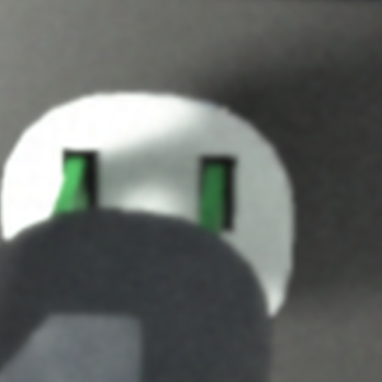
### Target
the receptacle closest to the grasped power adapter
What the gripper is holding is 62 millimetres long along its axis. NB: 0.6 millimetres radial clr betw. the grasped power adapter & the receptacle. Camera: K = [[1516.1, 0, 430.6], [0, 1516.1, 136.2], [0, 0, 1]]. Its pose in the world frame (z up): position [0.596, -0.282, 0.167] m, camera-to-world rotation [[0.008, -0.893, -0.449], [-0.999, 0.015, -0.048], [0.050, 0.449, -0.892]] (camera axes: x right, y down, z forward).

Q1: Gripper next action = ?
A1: It's lined up and straight, so guide it straight in.

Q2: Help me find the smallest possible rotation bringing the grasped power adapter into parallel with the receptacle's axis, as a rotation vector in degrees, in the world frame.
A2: [0, 0, 0]

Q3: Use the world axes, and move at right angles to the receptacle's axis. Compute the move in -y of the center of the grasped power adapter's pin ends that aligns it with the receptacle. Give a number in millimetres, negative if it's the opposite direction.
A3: 0.2

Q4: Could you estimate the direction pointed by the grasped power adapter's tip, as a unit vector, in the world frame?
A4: [0.00, 0.00, -1.00]
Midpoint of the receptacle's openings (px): (148, 237)
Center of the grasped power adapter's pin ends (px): (146, 238)
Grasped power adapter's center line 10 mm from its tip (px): (133, 295)
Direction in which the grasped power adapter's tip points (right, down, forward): [-0.05, -0.45, 0.89]
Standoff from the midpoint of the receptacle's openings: 0.2 mm
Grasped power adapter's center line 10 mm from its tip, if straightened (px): (132, 295)
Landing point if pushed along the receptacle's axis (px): (146, 237)
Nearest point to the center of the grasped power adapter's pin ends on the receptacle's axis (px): (148, 238)
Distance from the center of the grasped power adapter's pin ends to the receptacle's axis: 0.2 mm
